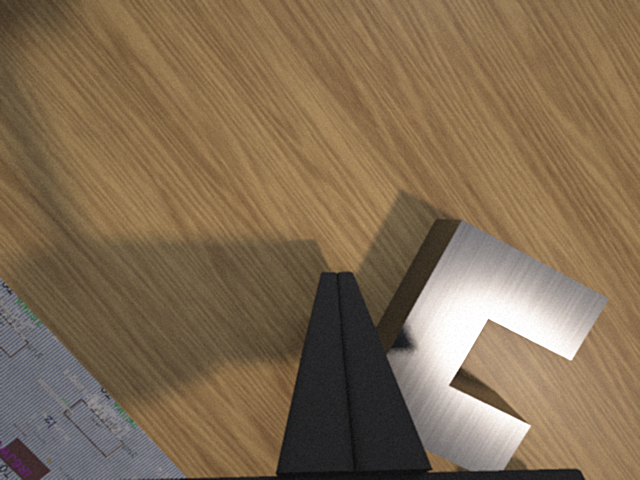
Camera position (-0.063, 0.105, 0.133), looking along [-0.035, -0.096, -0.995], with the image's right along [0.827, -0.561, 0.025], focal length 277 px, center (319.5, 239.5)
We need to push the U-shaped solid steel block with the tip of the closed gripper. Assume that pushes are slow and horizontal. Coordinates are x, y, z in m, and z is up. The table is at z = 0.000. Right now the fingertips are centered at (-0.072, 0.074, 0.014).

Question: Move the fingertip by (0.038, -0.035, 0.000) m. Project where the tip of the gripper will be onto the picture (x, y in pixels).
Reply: (450, 297)

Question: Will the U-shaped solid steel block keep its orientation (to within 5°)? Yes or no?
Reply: No

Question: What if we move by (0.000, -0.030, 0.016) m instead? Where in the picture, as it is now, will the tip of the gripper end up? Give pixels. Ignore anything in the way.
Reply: (382, 353)
